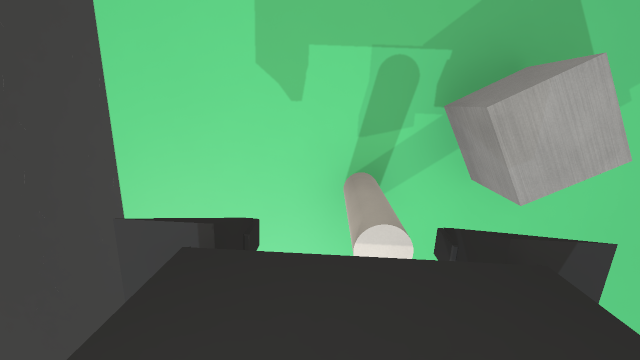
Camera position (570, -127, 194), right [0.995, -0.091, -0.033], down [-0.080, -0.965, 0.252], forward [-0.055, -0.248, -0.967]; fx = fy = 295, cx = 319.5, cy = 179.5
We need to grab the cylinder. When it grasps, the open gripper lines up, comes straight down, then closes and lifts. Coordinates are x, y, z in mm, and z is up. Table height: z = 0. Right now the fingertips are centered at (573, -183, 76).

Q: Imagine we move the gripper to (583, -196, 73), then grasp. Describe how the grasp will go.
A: It's held firmly, and lifts cleanly.

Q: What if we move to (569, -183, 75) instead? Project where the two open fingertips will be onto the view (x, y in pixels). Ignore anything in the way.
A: (252, 231) and (425, 239)

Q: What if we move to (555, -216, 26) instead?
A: (258, 248) and (379, 254)

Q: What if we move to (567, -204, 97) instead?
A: (241, 304) and (438, 315)

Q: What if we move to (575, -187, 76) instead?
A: (266, 239) and (440, 248)
